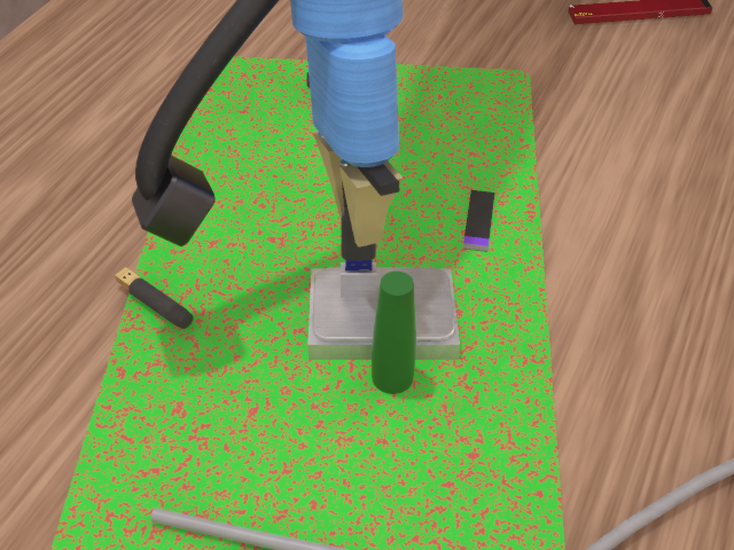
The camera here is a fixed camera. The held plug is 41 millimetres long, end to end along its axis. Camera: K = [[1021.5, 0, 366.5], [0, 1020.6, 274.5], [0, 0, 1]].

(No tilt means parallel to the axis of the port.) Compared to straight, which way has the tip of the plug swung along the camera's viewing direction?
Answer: Away from the camera
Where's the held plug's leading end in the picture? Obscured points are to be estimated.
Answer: [358, 267]
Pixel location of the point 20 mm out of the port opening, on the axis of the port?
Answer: [358, 238]
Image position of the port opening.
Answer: [358, 267]
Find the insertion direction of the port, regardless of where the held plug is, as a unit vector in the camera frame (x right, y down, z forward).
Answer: [-0.01, 0.76, 0.65]
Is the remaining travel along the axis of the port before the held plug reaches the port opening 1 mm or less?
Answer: Yes
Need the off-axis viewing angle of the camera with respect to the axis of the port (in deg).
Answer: 50°
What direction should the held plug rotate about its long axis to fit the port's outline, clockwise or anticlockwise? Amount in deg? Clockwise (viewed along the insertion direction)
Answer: Clockwise, 2°
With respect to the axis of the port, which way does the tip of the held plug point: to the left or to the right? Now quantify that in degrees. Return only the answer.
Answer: 0°
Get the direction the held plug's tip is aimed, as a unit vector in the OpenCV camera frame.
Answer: [-0.01, 0.69, 0.72]
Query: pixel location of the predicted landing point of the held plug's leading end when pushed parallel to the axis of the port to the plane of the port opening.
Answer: [358, 267]
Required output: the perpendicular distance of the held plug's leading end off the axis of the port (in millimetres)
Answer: 0.2 mm
